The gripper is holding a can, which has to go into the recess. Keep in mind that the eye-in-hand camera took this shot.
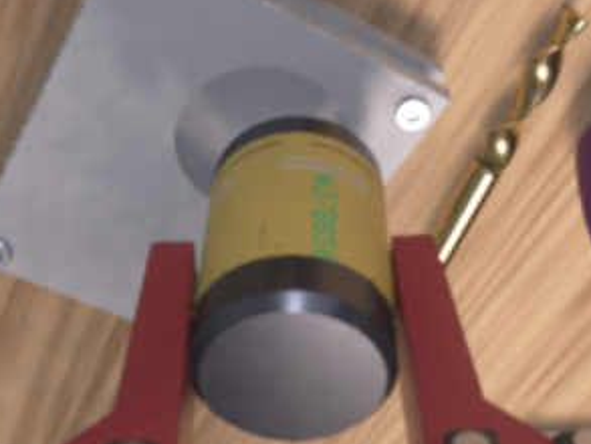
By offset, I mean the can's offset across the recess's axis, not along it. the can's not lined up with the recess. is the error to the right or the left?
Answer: to the right

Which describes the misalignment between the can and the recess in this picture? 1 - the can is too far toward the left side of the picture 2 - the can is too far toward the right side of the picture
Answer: 2

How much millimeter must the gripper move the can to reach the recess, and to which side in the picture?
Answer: 6.7 mm to the left

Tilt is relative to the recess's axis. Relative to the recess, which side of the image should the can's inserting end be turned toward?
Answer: Left

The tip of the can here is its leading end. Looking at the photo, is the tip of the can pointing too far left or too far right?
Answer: It's pointing too far right.

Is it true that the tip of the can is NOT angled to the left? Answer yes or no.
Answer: yes
